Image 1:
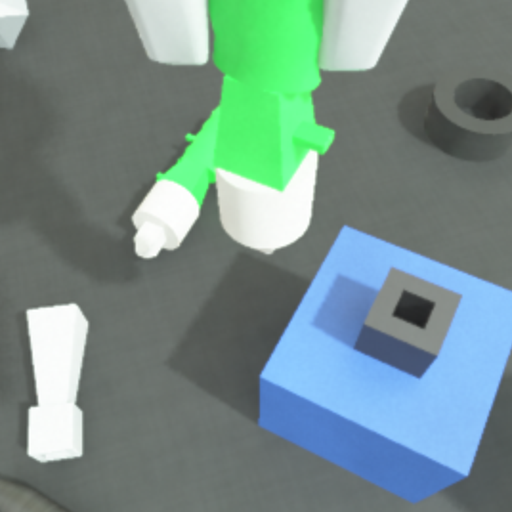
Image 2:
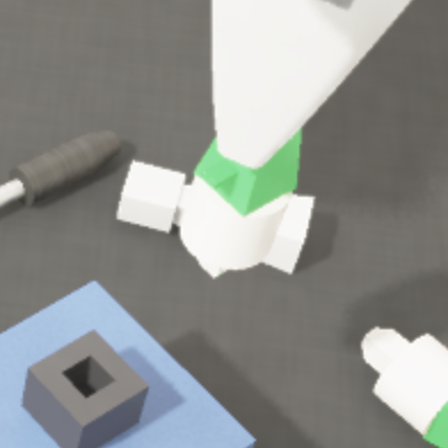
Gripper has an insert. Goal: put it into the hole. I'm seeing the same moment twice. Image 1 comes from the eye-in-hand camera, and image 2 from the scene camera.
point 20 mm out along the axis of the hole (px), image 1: (453, 240)
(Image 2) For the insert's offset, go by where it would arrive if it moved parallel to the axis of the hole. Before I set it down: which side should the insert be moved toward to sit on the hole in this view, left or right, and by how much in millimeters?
Left, 15 millimeters
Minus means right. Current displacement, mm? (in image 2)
-15 mm
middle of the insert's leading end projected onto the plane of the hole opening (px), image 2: (208, 286)
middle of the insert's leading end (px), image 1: (265, 245)
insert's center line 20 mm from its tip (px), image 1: (265, 160)
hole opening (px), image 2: (88, 376)
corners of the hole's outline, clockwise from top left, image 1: (403, 289), (436, 302), (424, 329), (391, 315)
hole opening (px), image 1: (413, 309)
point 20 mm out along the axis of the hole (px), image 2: (106, 299)
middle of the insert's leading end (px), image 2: (214, 268)
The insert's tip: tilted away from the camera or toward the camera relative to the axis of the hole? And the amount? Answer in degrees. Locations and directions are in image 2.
1° toward
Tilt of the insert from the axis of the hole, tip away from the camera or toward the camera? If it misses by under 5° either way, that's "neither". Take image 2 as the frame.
neither
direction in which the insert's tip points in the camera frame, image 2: [-0.05, 0.57, 0.82]
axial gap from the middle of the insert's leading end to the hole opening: 5 mm
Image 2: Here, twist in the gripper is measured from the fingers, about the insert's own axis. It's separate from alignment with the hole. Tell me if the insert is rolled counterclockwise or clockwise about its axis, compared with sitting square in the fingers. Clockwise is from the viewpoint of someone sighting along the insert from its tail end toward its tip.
clockwise
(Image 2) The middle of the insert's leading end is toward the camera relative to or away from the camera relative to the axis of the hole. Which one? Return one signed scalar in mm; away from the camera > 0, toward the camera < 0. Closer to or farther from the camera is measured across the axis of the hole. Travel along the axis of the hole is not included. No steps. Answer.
25
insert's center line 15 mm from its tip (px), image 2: (235, 207)
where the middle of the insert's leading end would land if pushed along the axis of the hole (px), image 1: (264, 260)
